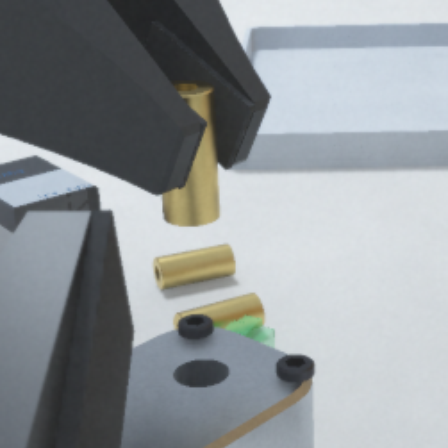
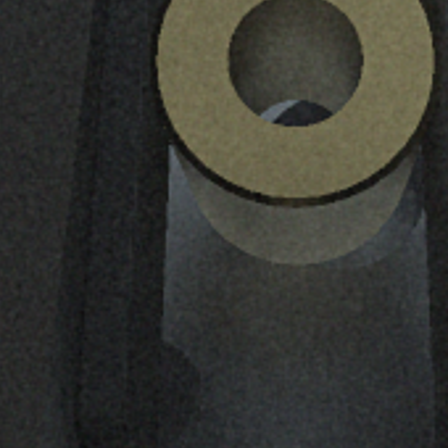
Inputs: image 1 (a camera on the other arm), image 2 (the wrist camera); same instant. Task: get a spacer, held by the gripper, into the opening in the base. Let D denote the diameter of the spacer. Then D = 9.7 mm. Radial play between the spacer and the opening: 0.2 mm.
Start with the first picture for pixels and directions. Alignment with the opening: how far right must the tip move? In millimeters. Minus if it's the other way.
-0.3
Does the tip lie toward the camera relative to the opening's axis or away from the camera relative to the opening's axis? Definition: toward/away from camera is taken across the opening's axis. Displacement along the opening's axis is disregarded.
away
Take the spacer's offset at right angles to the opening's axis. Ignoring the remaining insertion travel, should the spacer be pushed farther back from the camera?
No.
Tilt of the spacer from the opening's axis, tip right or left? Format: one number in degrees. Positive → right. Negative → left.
-1
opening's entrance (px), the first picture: (201, 373)
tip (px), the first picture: (191, 215)
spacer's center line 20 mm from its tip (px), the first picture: (184, 101)
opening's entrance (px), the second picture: (339, 179)
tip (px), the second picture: (297, 151)
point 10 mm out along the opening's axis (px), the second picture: (343, 157)
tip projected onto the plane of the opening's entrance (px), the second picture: (297, 216)
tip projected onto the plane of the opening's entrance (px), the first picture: (202, 364)
